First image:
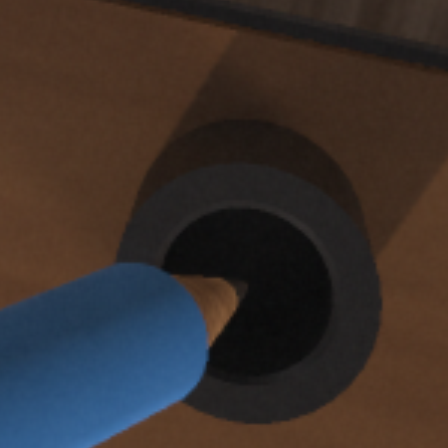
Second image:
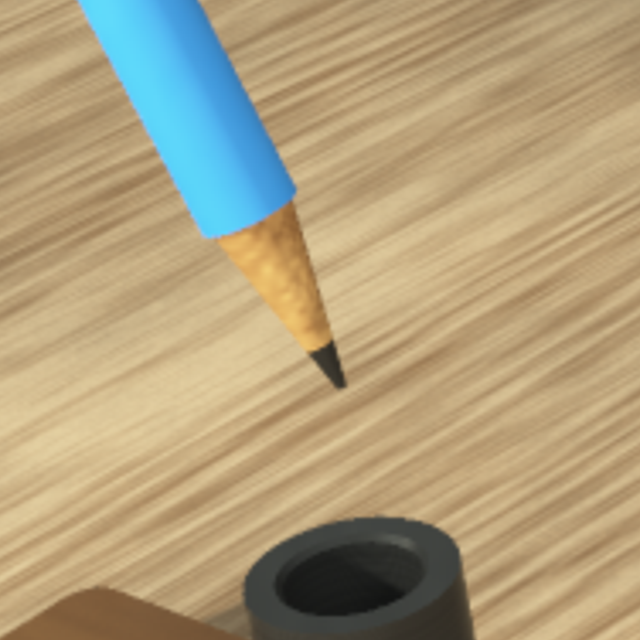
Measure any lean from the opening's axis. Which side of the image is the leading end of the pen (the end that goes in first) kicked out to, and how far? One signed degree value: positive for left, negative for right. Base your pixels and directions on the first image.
-19.8°

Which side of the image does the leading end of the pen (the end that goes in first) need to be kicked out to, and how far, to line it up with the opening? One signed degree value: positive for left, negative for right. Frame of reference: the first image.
19.8°

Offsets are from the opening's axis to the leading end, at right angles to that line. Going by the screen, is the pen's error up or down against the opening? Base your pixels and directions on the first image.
The error is up on the screen.
